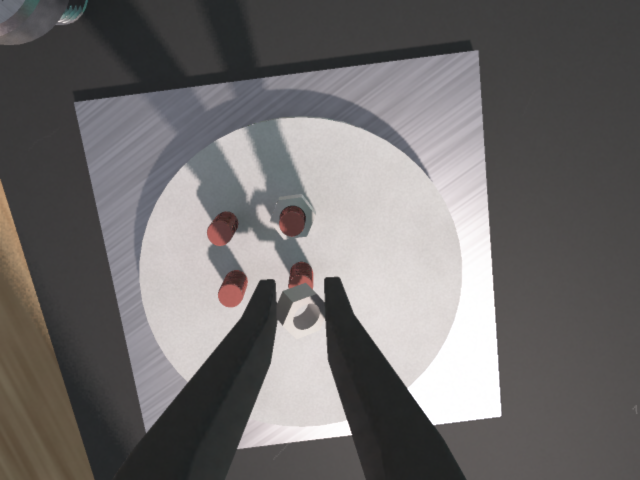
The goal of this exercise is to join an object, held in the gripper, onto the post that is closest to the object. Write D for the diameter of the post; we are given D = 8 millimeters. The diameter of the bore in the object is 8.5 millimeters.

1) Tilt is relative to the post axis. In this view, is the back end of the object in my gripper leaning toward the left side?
No

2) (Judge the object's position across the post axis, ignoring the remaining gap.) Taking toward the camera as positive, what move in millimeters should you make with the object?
1 mm

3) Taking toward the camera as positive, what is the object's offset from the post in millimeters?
-1 mm

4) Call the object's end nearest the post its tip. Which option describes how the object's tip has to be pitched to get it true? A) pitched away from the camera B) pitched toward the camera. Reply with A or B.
A

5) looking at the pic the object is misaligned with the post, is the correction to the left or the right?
to the right

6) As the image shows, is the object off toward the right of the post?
No
